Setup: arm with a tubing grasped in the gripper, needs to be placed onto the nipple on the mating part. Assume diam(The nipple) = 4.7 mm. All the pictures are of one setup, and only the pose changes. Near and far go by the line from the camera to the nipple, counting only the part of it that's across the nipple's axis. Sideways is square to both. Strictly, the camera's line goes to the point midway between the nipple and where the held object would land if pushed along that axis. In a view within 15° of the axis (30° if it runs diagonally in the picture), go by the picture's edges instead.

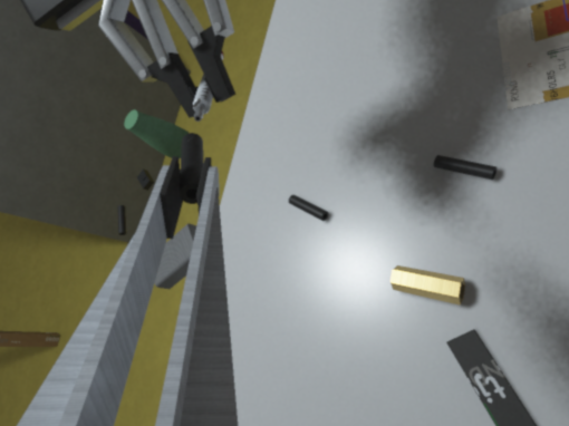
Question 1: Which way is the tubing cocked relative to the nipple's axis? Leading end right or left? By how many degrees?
Left, 8°
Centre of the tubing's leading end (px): (192, 141)
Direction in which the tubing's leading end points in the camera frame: [-0.13, -0.60, 0.79]

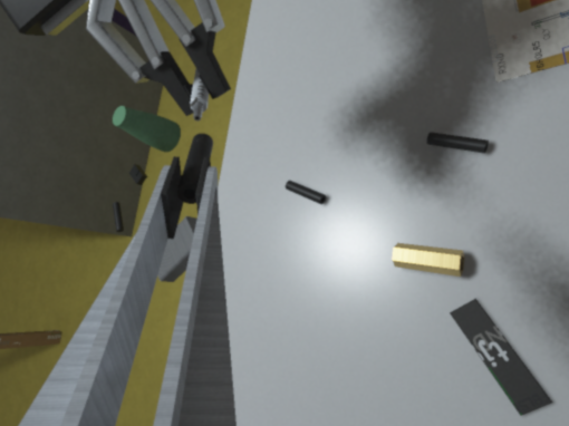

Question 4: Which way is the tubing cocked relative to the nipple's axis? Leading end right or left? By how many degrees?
Right, 5°
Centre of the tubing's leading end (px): (202, 142)
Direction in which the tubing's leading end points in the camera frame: [0.02, -0.60, 0.80]

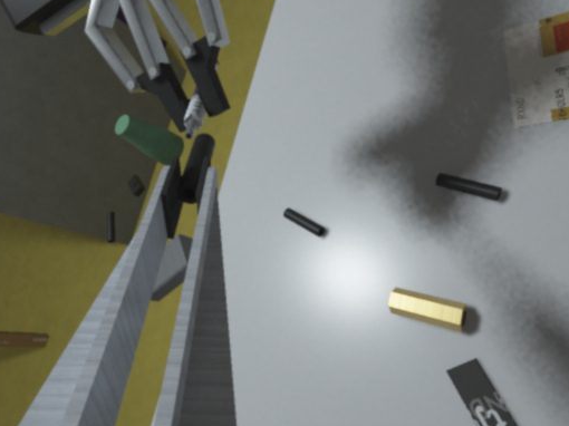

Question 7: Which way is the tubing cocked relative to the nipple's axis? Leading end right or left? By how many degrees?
Right, 2°
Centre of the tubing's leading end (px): (204, 142)
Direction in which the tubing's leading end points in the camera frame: [0.05, -0.60, 0.80]

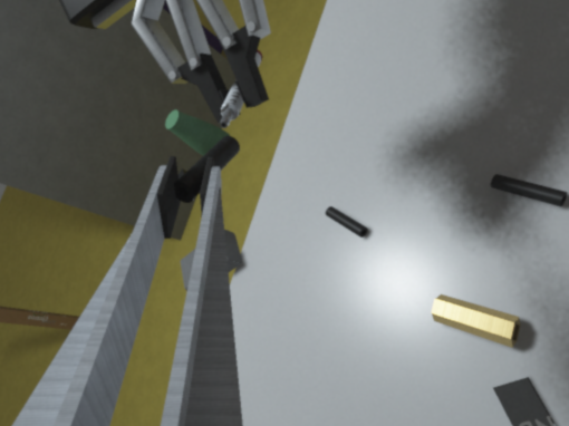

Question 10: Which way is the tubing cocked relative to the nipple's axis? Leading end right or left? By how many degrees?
Right, 15°
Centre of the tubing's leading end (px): (230, 145)
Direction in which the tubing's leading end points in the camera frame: [0.41, -0.55, 0.73]

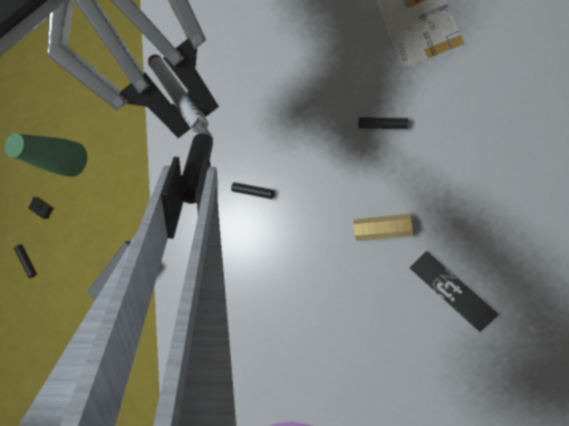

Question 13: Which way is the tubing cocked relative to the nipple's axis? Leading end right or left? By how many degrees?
Right, 22°
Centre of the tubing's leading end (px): (202, 142)
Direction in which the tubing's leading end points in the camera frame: [0.02, -0.60, 0.80]

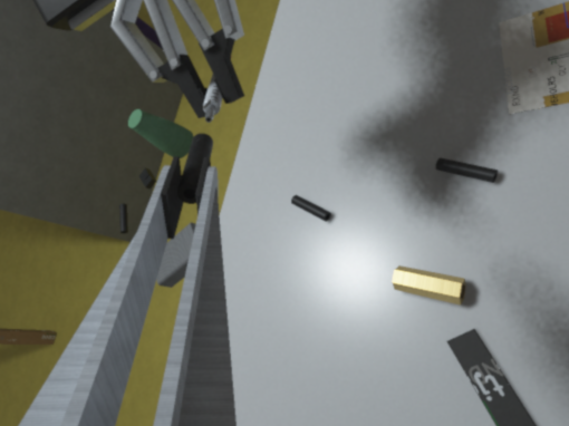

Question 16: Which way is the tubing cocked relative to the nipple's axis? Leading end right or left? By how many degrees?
0°
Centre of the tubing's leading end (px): (202, 142)
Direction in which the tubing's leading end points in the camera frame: [0.02, -0.60, 0.80]

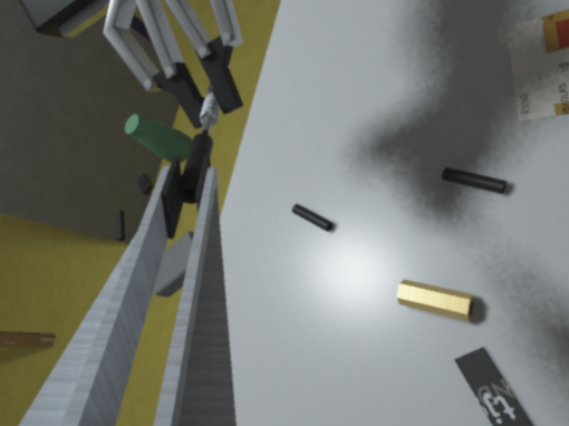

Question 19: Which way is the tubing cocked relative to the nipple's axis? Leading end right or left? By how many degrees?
0°
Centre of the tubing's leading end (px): (202, 142)
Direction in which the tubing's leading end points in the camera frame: [0.02, -0.60, 0.80]

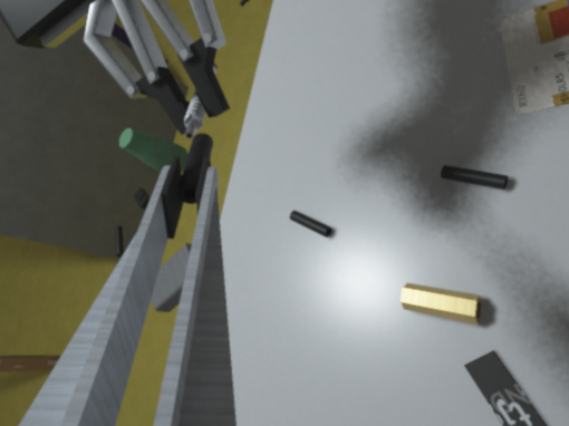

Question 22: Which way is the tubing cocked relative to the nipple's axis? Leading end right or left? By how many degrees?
0°
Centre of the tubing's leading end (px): (202, 142)
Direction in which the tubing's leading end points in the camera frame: [0.02, -0.60, 0.80]
